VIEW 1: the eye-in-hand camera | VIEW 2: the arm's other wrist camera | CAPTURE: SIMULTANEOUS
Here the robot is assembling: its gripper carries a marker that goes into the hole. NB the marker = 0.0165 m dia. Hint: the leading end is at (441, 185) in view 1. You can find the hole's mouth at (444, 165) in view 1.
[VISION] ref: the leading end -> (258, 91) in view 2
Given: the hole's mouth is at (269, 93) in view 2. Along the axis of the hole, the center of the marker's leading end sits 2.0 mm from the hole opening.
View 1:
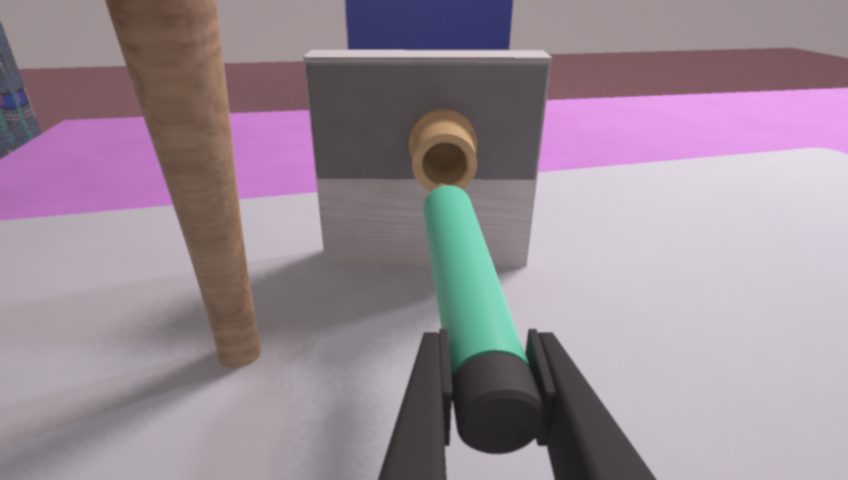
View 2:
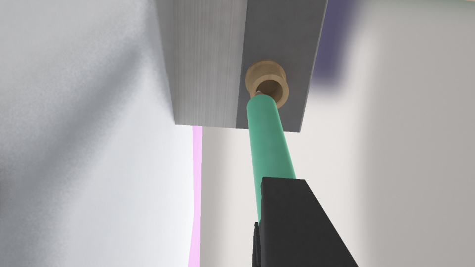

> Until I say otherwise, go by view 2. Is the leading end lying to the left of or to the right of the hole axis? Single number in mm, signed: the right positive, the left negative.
-6.4
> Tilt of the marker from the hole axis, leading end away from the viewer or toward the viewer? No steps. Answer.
Toward
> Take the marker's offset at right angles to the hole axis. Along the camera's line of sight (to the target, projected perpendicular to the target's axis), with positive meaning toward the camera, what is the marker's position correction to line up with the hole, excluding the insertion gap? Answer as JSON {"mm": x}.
{"mm": -3.7}
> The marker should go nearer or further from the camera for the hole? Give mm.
Further, 3.7 mm.
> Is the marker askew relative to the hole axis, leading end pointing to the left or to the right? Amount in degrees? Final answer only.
1° right
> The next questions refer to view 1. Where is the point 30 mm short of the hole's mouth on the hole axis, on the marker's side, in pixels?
(447, 198)
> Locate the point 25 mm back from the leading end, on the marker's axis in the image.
(448, 213)
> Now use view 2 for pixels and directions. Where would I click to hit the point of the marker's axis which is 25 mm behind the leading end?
(262, 111)
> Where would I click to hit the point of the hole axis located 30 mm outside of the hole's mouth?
(275, 113)
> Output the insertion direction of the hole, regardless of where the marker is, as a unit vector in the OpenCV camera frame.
[-0.02, -0.49, 0.87]
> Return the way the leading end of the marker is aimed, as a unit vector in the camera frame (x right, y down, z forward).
[-0.02, -0.55, 0.84]
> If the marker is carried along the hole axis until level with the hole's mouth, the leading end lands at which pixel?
(258, 90)
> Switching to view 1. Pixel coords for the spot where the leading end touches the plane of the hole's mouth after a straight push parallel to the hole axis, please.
(441, 182)
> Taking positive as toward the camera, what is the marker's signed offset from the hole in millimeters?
-7.1 mm
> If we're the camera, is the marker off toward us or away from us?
away from us
